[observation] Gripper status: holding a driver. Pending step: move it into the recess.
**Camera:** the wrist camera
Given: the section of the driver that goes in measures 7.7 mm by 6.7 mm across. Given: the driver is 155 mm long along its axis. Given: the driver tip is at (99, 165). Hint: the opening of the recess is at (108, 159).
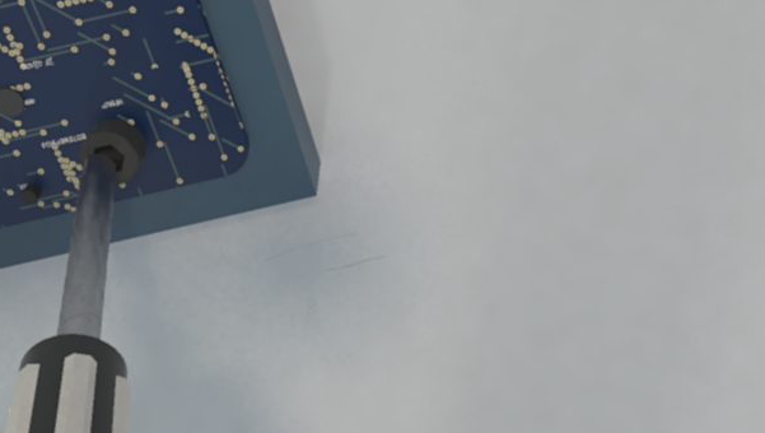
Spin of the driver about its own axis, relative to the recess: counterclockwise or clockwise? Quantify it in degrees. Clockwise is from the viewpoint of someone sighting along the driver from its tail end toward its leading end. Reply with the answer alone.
Clockwise, 12°
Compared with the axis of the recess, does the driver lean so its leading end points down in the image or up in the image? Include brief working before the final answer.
Leading end at (99, 165)
50 mm back along its center line: (85, 278)
If it were straight, that would be at (41, 255)
The difference has a component of 28.3 px down in the image
At about 4.49 px/mm, that's 28.3 / 4.49 = 6.3 mm
Its tail end leans asin(6.3 / 50) = 7° that way, so its leading end points up in the image
Final answer: Up
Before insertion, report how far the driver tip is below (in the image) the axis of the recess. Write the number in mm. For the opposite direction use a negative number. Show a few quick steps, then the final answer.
Leading end at (99, 165), recess at (108, 159)
Gap along the axis ≈ 2.0 mm
Pushed straight in, it lands at (101, 162)
Its miss has a component of 2.5 px down in the image
Scale that way ≈ 3.9 px/mm
Offset = 2.5 / 3.9 = 0.6 mm
Final answer: +0.6
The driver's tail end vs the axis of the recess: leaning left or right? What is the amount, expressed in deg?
Right, 8°
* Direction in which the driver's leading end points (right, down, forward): [-0.28, -0.58, 0.77]
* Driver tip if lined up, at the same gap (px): (106, 162)
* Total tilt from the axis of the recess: 11°
